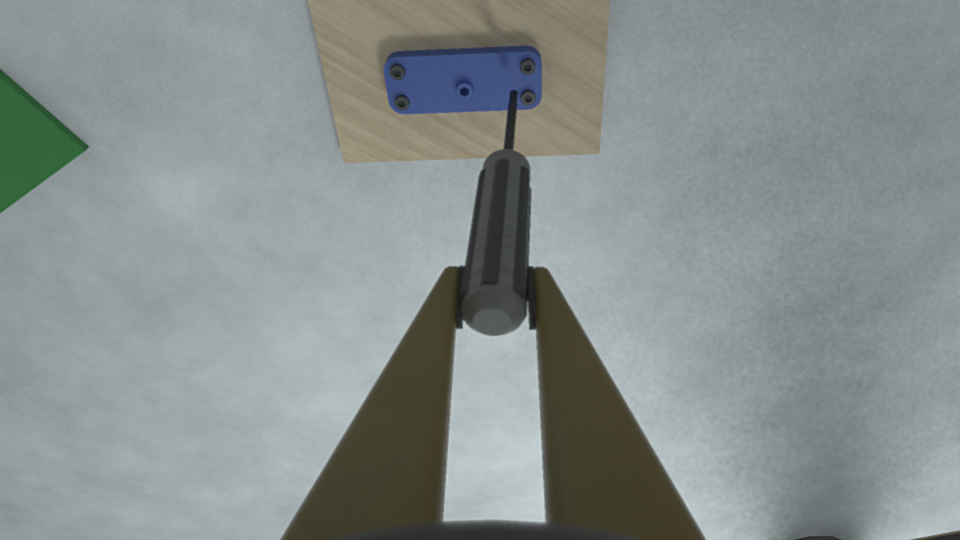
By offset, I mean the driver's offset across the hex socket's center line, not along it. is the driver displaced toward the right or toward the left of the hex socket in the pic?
toward the right

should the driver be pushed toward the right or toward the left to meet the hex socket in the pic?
toward the left

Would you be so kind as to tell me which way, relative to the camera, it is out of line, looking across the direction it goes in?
Toward the camera

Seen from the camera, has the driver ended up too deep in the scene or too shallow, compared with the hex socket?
Too shallow

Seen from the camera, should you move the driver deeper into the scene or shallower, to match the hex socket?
Deeper

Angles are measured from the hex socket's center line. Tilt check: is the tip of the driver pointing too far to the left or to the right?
right
